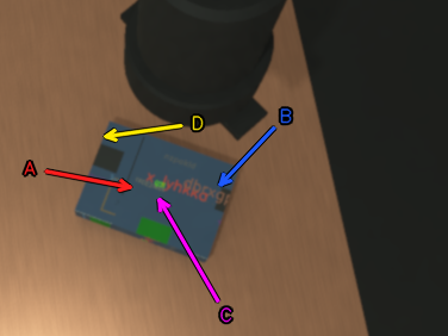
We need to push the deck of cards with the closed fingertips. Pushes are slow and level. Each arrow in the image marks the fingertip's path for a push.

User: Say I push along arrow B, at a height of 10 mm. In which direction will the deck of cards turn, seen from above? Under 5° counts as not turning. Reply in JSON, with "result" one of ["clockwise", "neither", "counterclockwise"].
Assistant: {"result": "clockwise"}
